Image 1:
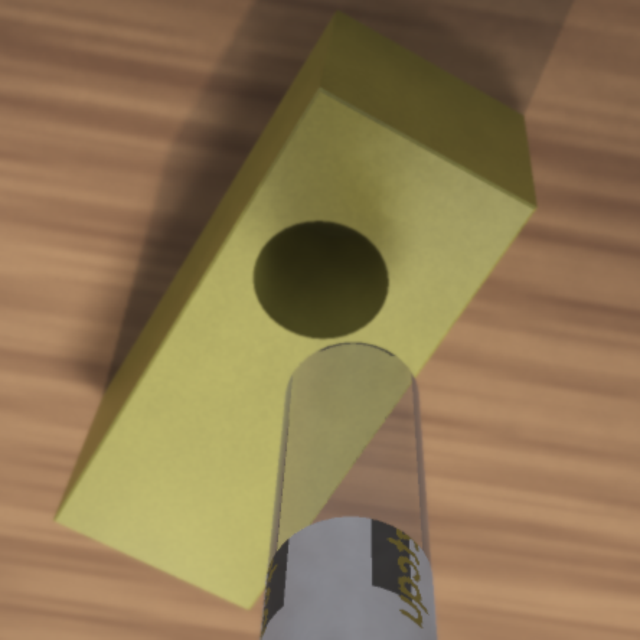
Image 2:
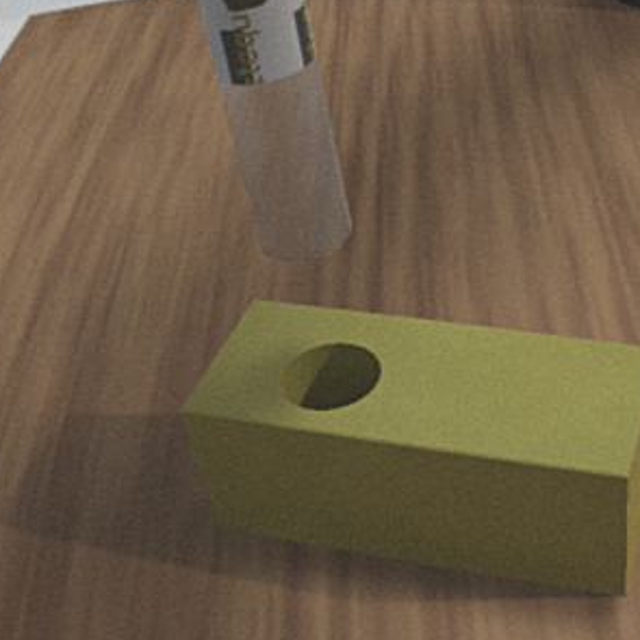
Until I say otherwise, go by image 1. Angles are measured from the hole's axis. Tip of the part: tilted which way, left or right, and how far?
2.7° to the left
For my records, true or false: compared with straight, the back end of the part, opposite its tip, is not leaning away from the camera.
True
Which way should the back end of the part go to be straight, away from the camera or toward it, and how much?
Away from the camera, 3.2 degrees.
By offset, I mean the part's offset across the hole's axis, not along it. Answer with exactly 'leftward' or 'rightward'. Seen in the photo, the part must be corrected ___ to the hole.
leftward
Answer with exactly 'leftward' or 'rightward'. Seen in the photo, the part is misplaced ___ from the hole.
rightward
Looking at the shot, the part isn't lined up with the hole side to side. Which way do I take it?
Left
